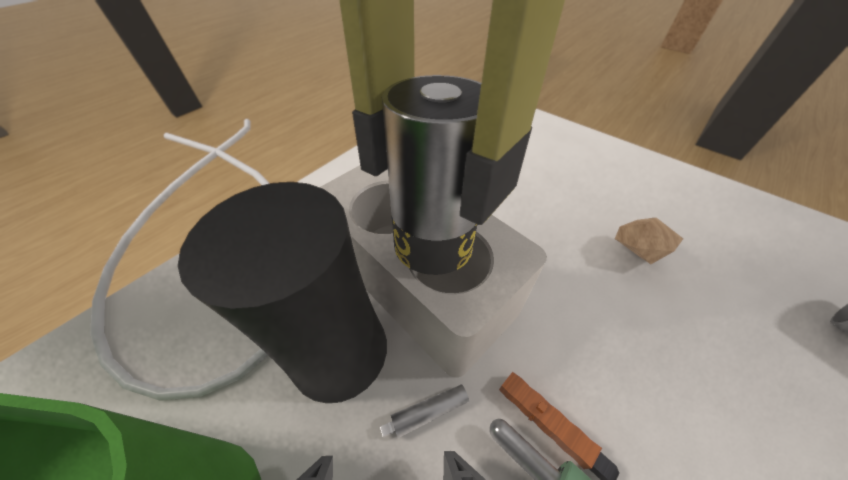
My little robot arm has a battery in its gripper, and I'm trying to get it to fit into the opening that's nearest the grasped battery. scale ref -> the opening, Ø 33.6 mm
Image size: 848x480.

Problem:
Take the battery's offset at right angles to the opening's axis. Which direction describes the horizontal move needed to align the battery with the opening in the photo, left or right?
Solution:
Right

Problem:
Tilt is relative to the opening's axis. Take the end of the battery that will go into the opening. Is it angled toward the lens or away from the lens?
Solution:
Toward the lens

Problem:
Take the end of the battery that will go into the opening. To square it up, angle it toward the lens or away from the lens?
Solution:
Away from the lens

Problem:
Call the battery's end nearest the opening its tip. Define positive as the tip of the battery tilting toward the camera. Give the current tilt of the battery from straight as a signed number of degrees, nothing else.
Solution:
5

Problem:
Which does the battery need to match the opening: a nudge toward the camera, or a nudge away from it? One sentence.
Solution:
It needs a nudge toward the camera.

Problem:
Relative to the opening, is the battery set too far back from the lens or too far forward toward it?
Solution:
Too far back from the lens, 4.5 mm.

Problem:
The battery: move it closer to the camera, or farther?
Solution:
Closer
